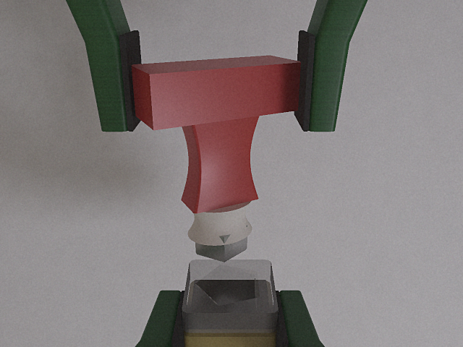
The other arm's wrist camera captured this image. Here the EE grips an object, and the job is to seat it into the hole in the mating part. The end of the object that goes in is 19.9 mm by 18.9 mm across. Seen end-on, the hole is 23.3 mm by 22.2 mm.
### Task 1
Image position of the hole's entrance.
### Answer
x=230, y=283

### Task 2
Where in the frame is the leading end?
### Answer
x=220, y=247

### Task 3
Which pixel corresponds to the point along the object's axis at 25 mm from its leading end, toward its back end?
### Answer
x=219, y=189

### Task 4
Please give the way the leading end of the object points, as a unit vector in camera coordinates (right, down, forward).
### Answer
[0.00, 0.92, 0.38]

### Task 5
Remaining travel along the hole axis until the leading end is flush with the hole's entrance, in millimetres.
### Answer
11.7 mm

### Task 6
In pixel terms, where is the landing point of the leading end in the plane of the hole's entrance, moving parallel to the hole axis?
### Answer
x=220, y=272

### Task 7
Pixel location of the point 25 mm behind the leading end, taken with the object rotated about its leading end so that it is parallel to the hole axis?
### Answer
x=219, y=189

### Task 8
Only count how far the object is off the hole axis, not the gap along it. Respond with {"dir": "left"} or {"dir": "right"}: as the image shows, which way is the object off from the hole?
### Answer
{"dir": "left"}

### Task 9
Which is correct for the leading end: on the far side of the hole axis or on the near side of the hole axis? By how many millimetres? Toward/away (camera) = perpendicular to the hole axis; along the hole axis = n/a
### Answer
7.1 mm to the far side

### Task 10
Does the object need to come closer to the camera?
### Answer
Yes.

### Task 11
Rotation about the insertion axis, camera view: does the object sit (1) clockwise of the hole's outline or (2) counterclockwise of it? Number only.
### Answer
2
